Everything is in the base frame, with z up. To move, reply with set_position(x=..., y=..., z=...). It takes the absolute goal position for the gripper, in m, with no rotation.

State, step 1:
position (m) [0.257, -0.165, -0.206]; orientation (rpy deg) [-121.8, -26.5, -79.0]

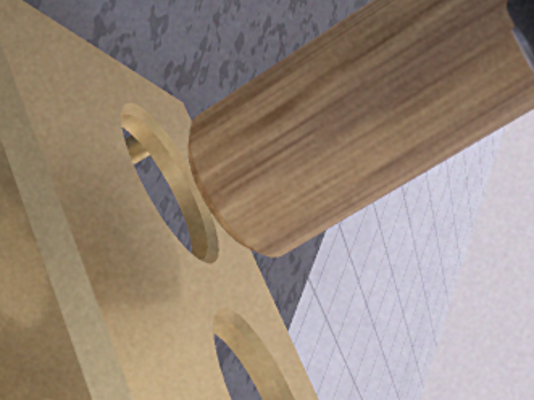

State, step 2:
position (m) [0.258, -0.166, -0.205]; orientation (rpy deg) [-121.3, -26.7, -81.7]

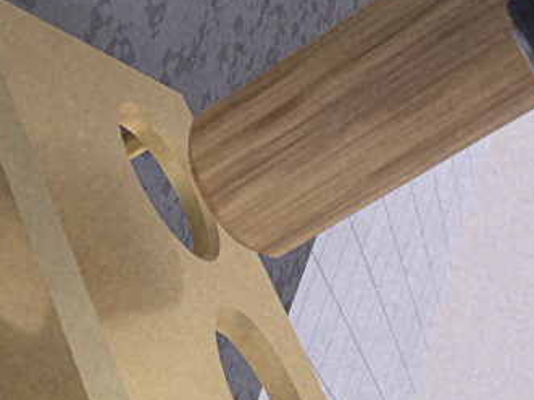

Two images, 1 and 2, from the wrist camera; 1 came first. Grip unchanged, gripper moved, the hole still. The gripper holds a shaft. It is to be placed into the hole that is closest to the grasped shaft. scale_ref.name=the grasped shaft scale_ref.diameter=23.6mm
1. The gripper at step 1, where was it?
[0.257, -0.165, -0.206]
